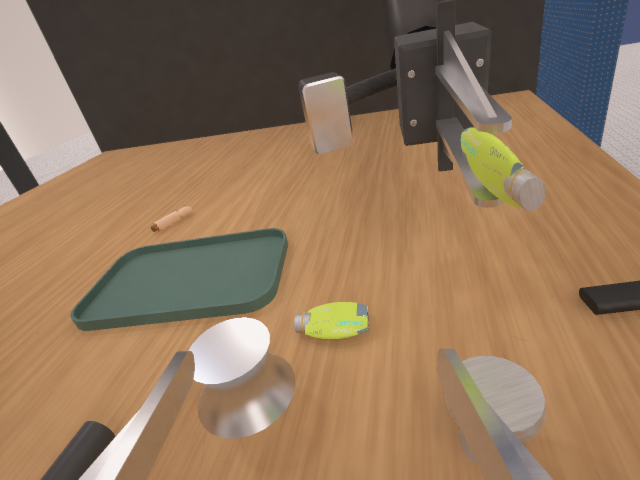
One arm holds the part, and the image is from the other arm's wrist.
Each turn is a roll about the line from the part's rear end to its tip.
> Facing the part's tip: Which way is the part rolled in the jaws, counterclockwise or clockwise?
Counterclockwise
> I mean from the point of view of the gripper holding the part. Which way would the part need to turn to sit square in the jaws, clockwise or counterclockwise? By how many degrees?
17° counterclockwise
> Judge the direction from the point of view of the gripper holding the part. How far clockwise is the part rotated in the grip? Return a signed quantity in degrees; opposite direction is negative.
+17
